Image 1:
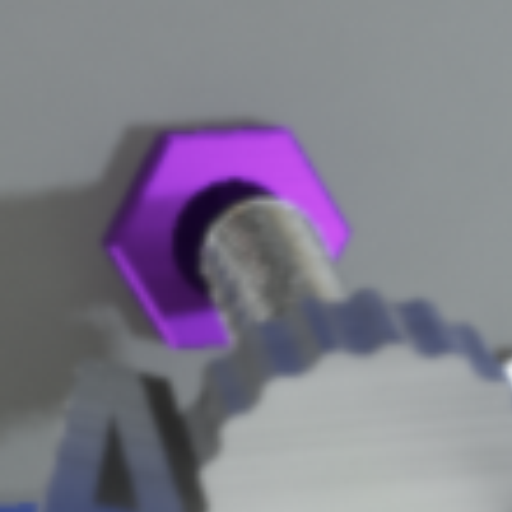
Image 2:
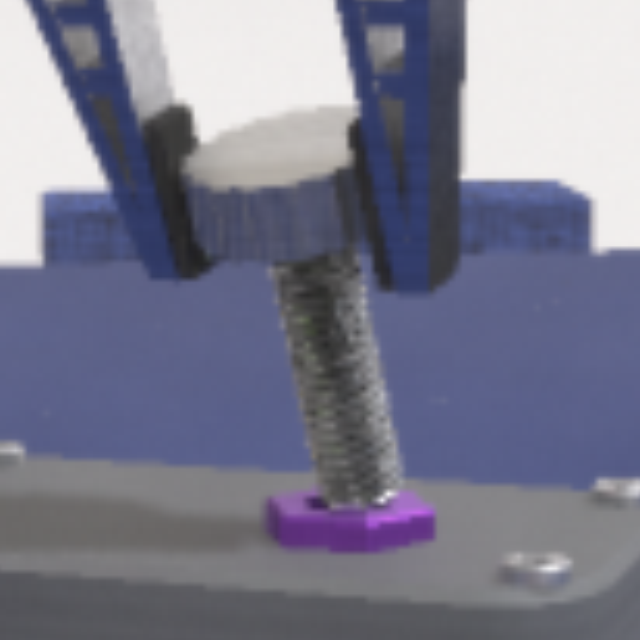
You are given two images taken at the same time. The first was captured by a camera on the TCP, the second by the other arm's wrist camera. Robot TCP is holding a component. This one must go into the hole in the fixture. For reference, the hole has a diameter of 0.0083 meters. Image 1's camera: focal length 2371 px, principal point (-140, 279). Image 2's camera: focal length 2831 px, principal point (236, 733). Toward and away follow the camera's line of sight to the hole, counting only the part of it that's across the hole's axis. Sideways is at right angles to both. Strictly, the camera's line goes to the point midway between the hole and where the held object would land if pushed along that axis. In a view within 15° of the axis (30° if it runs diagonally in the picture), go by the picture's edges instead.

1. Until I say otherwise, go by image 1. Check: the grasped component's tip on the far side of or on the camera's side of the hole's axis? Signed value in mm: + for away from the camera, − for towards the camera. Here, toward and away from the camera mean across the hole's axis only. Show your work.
Image 1: leading end at (260, 250), hole at (233, 240)
Image 2: leading end at (362, 491), hole at (349, 502)
Let g be the gap along the axis, d the offset away from image 1's camera, and s the offset downward in image 1
s ≈ -0.1 mm
In image 1 it looks 1.9 mm out along the axis: 0.3 g + 0.96 d = 1.9
In image 2 it looks 1.0 mm out along the axis: 0.98 g - 0.15 d - 0.15 s = 1.0
Solving: g = 1.2 mm, d = 1.6 mm
Answer: 1.6

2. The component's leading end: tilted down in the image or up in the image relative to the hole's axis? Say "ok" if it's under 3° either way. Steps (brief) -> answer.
Leading end at (260, 250)
30 mm back along its center line: (359, 476)
If it were straight, that would be at (421, 321)
The difference has a component of 167.9 px down in the image
At about 18.68 px/mm, that's 167.9 / 18.68 = 9.0 mm
Its tail end leans asin(9.0 / 30) = 17° that way, so its leading end points up in the image
Answer: Up

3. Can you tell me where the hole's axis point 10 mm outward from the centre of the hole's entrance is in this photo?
(277, 259)

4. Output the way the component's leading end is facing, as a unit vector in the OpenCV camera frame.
[-0.03, -0.42, 0.91]

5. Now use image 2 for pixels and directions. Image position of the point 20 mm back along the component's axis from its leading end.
(320, 289)

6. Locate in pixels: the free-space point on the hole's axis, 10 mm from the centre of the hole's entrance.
(348, 394)

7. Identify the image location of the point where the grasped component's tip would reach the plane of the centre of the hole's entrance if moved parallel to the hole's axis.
(362, 504)

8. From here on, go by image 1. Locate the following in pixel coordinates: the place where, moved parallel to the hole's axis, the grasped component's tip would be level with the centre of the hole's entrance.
(255, 248)

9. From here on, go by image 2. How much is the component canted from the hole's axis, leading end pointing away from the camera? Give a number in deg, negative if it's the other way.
14

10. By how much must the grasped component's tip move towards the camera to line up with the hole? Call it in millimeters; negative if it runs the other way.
-1.1

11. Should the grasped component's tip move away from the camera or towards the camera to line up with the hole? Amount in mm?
1.1 mm away
